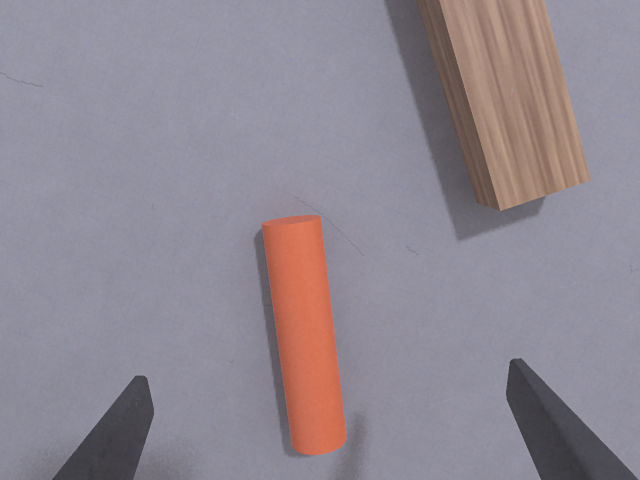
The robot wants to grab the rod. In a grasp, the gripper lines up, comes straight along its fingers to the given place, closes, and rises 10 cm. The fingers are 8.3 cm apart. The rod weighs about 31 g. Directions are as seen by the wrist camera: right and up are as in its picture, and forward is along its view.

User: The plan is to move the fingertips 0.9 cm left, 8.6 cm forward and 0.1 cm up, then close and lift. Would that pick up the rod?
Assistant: Yes

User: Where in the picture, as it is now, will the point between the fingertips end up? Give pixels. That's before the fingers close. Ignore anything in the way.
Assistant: [301, 325]
